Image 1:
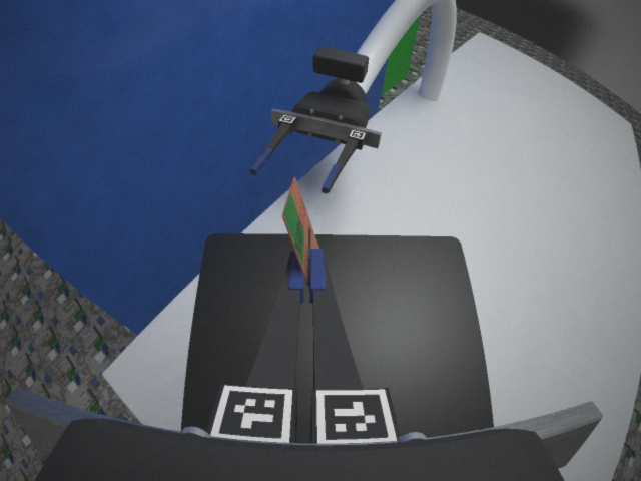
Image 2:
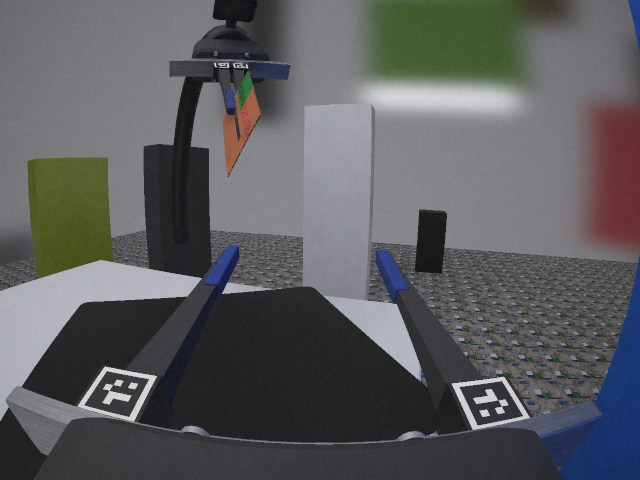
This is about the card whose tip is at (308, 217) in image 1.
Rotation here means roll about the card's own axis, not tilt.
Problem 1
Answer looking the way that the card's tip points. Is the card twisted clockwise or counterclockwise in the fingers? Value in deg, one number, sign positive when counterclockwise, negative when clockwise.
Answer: +19.5
